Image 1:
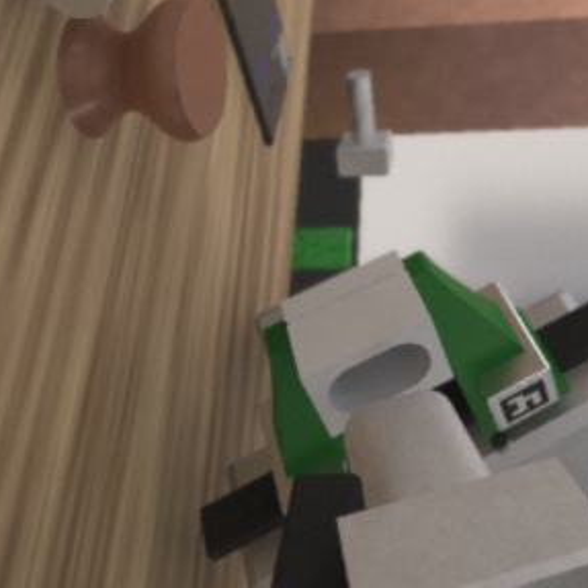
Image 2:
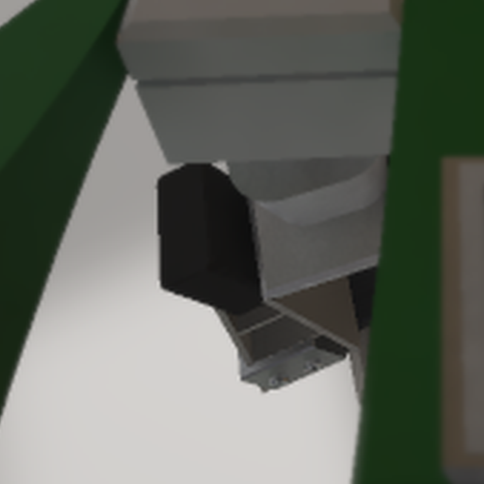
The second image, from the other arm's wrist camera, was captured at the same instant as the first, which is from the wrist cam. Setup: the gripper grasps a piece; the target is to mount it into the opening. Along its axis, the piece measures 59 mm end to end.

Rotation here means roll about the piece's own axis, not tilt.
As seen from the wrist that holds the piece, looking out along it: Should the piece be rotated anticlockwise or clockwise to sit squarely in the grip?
clockwise
